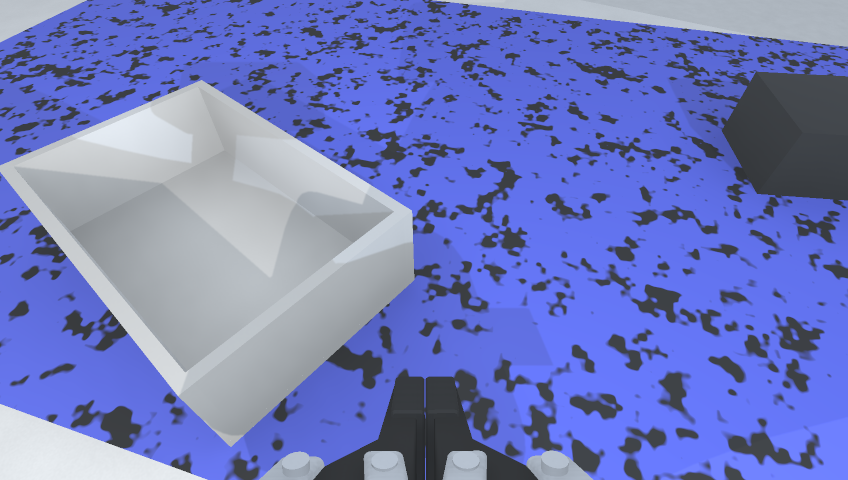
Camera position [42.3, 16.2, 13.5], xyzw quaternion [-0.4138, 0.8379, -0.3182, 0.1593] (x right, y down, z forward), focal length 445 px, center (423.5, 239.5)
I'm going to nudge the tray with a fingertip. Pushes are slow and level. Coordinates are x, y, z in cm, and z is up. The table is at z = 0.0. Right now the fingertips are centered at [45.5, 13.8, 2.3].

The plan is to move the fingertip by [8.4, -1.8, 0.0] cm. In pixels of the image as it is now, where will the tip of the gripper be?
[322, 203]

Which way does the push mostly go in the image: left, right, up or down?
up

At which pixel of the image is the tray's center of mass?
[218, 234]

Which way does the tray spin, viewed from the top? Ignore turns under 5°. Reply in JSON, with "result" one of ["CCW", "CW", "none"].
{"result": "CCW"}

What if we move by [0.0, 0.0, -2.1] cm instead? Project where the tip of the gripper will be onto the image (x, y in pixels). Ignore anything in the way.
[425, 447]

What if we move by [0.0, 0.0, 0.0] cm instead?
[425, 419]

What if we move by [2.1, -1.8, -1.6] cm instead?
[429, 349]

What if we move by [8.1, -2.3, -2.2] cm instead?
[347, 243]
